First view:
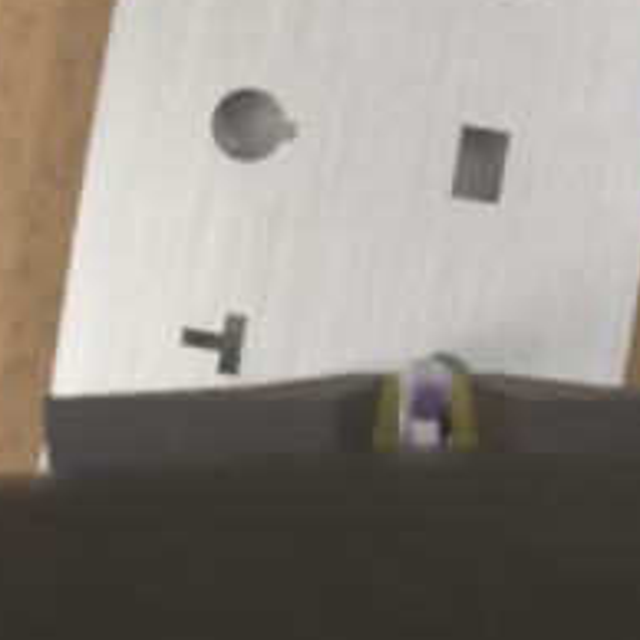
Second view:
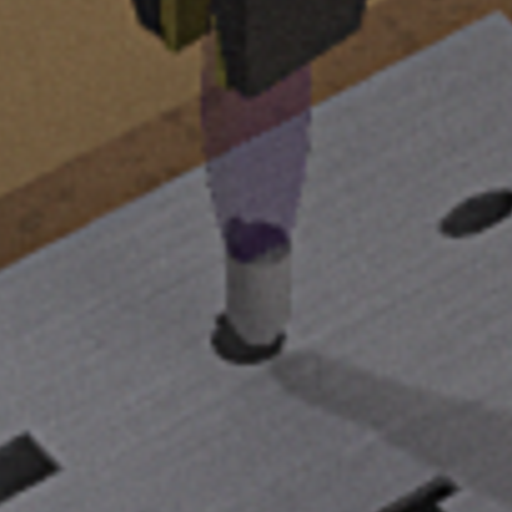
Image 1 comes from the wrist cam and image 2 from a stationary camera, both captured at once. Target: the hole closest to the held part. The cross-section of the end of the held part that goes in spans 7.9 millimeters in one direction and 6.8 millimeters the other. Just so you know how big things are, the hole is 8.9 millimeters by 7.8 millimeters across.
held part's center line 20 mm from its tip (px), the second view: [257, 183]
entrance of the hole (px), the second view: [248, 339]
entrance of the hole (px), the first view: [443, 379]
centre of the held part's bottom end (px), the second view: [258, 333]
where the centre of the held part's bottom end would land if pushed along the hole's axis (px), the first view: [424, 375]
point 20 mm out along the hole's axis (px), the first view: [454, 399]
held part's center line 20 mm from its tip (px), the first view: [425, 409]

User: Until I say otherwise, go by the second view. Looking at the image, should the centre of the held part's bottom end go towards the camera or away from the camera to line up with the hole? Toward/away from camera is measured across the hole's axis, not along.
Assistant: away

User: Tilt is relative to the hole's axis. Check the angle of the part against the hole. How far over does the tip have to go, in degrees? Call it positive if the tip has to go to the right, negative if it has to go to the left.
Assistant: +5°

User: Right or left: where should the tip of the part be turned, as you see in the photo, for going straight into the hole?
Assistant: right
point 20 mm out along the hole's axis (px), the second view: [228, 193]
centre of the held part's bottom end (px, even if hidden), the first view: [425, 378]
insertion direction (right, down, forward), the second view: [-0.02, 0.57, 0.82]

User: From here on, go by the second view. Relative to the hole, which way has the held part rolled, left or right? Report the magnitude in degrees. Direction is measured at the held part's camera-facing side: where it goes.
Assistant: 3° right
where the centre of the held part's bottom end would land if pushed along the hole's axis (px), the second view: [261, 354]
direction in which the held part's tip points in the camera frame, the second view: [-0.11, 0.58, 0.81]
